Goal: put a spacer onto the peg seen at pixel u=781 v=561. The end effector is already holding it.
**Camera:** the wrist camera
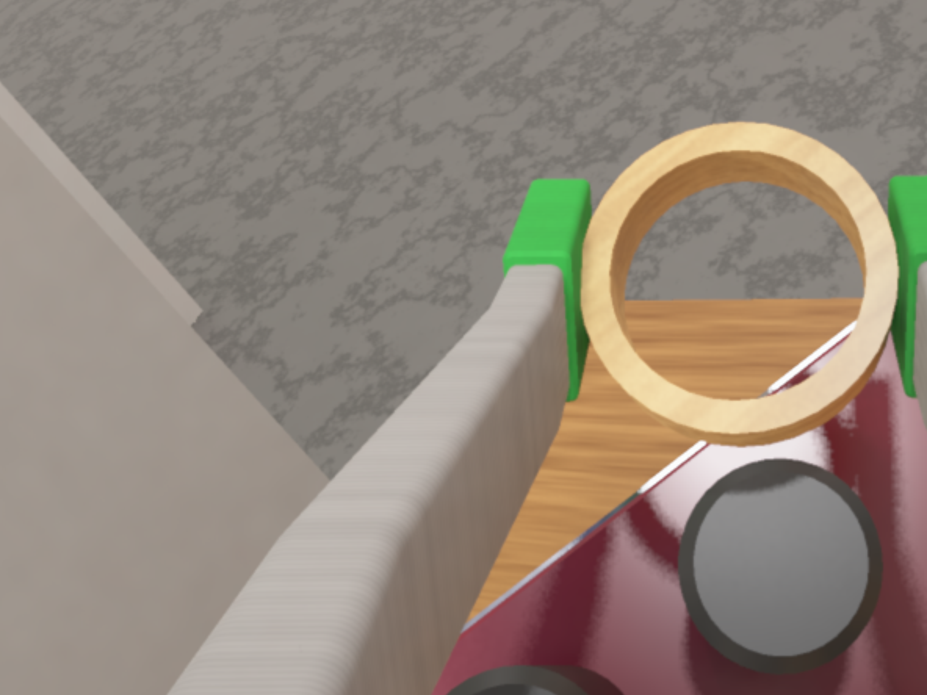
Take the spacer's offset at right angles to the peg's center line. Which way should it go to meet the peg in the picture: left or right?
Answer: Right

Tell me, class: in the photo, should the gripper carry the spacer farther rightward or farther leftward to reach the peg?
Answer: It should carry it farther rightward.

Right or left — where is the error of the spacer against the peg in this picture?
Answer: Left

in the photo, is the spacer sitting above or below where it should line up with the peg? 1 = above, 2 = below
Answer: 1

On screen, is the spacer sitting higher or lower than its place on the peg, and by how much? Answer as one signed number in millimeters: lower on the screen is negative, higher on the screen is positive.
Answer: +30.7 mm

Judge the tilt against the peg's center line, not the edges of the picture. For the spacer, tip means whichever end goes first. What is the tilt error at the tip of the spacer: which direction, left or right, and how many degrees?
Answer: Right, 4°

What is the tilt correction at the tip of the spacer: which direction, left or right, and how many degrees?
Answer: Left, 4°

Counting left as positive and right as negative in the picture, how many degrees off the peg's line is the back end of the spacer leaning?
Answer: 4°
